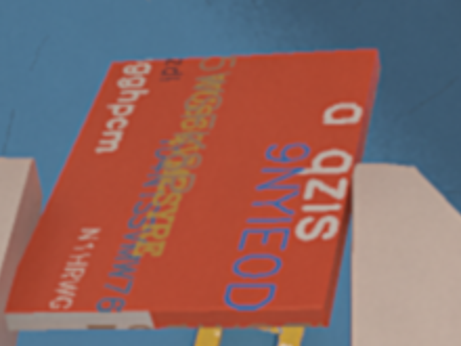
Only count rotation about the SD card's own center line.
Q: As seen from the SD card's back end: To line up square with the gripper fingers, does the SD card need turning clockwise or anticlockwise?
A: Clockwise
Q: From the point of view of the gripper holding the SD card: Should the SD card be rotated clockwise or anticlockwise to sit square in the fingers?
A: Clockwise
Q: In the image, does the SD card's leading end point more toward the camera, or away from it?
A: Away
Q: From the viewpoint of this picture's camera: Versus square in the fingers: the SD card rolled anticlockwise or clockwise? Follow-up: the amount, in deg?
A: Anticlockwise, 9°
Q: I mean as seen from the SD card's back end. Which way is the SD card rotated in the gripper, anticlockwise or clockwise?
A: Anticlockwise
